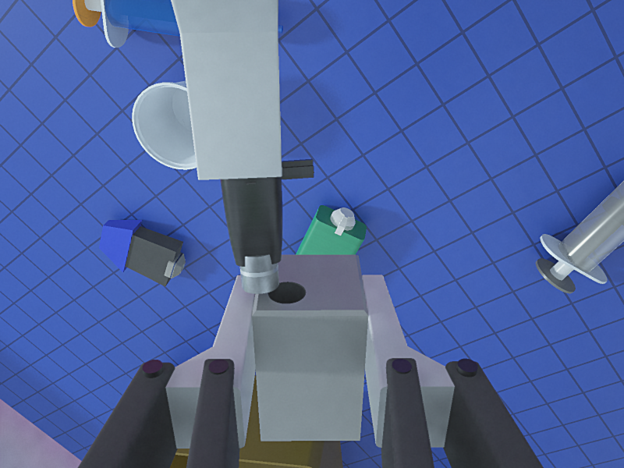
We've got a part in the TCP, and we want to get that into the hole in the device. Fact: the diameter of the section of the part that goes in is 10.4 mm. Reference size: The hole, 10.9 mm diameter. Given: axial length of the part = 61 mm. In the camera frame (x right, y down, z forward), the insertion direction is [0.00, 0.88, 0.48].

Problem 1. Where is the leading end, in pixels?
(260, 286)

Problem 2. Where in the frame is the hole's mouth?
(287, 292)

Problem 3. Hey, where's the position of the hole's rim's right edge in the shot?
(305, 291)

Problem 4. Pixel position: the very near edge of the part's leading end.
(260, 293)

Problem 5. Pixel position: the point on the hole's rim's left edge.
(268, 293)

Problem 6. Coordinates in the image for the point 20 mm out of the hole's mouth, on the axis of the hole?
(285, 231)

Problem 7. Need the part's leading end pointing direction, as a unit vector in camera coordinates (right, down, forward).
[0.05, 0.95, 0.30]

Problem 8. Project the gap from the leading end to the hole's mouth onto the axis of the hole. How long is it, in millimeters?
3 mm

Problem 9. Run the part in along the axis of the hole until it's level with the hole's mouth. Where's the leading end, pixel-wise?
(261, 296)

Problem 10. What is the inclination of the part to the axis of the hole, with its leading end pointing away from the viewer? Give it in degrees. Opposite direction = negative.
-12

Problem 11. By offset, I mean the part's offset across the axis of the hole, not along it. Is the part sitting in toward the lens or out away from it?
in

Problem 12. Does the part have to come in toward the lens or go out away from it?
out

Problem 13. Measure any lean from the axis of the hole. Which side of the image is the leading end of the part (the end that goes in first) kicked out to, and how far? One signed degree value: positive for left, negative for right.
-2°

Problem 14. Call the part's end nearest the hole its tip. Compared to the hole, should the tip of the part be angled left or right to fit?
Left.

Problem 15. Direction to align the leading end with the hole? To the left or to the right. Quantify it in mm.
Right, 7 mm

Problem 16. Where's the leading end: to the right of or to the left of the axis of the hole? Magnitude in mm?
Left, 7 mm

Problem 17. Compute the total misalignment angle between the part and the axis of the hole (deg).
12°
